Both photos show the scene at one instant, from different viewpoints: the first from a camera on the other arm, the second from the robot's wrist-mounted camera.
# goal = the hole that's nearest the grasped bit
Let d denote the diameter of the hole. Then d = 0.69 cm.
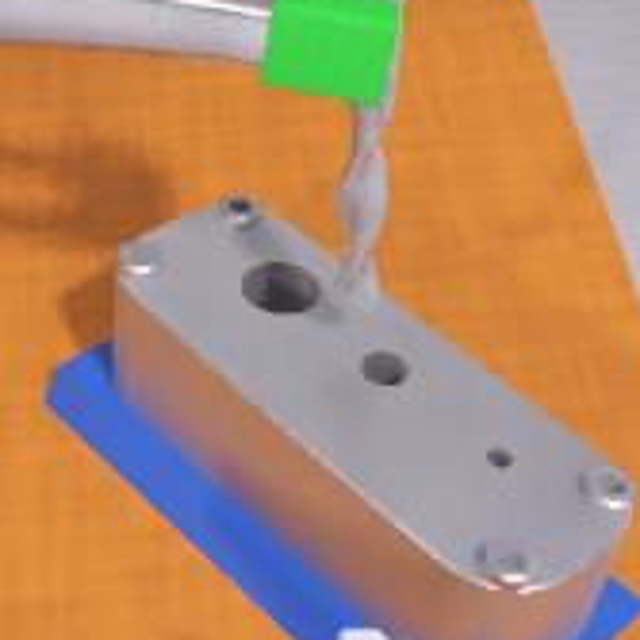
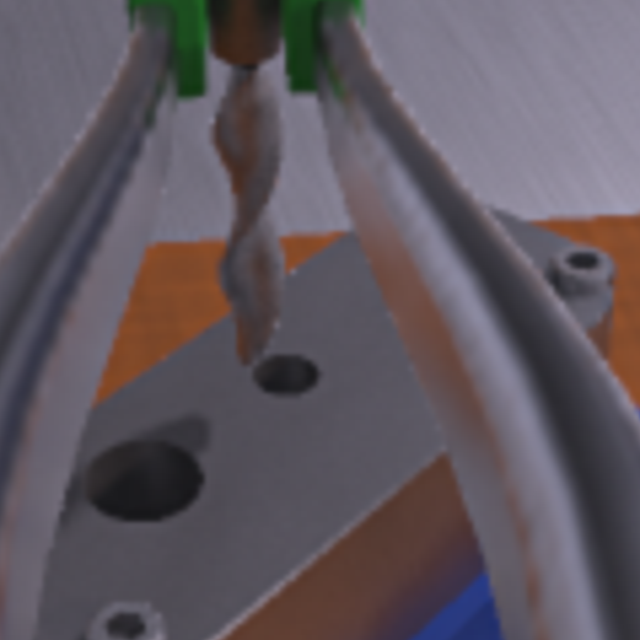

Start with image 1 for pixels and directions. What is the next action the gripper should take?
Tilt the grasped bit's back end 5° right, pivoting on its leading end. Move the grasped bit 5.9 mm right and 2.8 mm closer to the camera. Then slide it straight in.
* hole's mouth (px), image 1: (384, 368)
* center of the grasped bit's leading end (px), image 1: (353, 302)
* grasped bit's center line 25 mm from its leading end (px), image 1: (364, 145)
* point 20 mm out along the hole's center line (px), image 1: (409, 253)
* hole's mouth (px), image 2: (285, 374)
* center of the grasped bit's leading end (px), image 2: (252, 344)
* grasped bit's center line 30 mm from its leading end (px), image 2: (246, 95)
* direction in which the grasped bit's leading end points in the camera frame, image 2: [0.05, 0.86, 0.51]
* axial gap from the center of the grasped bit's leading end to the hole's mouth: 8.2 mm
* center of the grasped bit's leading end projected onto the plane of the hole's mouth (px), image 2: (254, 410)
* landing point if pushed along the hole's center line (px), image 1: (345, 347)
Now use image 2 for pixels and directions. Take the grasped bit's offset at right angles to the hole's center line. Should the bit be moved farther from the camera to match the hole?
Yes
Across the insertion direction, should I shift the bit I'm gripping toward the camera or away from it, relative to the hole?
I should shift it away from the camera.
